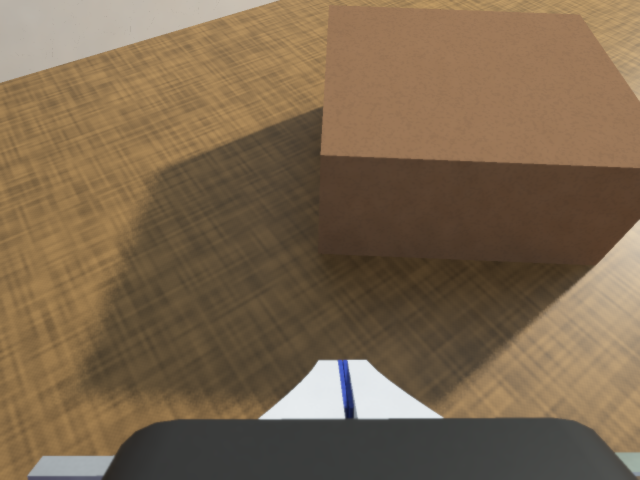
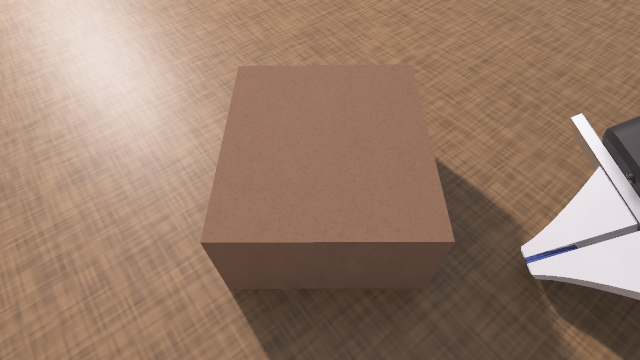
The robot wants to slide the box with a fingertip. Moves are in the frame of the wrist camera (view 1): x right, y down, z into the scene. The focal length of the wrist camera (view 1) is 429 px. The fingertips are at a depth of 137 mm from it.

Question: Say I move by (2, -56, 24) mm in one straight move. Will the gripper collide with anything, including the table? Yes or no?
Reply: Yes

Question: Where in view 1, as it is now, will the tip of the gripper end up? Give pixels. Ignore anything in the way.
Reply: (344, 200)

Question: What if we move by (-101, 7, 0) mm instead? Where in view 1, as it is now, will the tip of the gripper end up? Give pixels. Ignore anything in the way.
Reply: (24, 391)
